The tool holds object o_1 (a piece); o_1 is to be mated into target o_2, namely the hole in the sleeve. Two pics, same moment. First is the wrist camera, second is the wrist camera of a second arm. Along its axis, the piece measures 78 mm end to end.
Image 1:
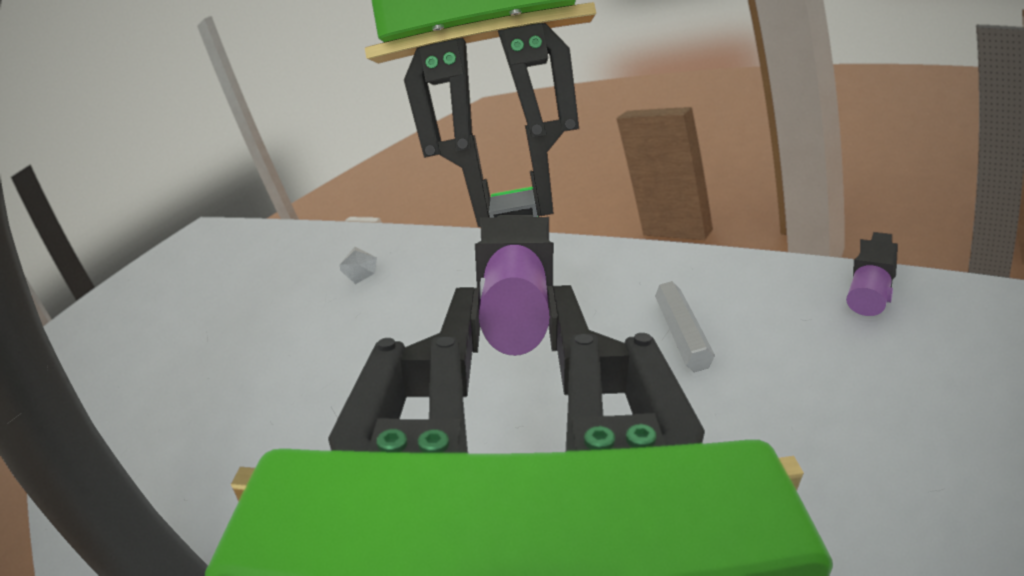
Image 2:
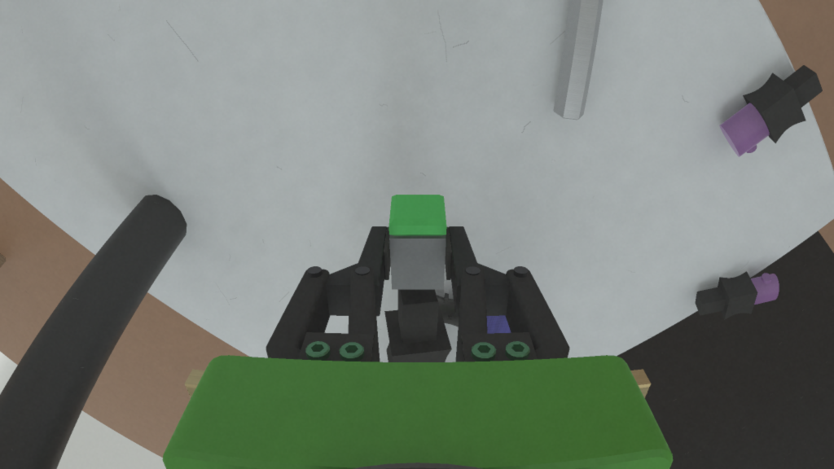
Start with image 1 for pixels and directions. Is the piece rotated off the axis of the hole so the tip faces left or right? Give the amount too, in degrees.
Right, 1.0 degrees

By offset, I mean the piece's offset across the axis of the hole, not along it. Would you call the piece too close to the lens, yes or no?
Yes

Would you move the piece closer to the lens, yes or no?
No

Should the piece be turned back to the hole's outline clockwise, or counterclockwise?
counterclockwise

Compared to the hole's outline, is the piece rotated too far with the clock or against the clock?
with

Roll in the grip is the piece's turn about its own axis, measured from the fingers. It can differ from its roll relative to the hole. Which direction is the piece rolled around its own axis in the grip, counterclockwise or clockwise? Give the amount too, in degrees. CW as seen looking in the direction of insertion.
0.0 degrees

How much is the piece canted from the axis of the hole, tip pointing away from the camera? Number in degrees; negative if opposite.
-0.2
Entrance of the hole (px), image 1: (516, 229)
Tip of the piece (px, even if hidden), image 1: (515, 231)
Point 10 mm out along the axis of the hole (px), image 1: (516, 237)
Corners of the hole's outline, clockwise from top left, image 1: (493, 214), (532, 207), (538, 244), (500, 250)
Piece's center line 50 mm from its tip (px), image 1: (514, 279)
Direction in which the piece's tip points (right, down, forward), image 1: [0.01, -0.43, 0.90]
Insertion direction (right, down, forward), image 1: [-0.01, -0.43, 0.90]
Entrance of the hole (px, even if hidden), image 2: (417, 272)
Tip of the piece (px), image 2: (417, 291)
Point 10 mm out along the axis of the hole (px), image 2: (417, 290)
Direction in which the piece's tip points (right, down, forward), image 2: [0.02, -0.81, -0.58]
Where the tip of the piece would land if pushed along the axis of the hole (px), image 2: (417, 276)
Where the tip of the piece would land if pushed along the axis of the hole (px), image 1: (515, 225)
